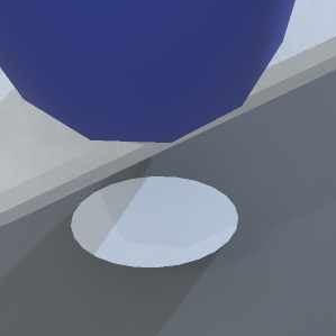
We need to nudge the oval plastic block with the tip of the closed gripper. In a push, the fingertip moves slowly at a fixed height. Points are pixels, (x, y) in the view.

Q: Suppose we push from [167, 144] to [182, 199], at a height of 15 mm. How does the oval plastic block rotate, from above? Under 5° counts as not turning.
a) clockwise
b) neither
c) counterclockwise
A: a
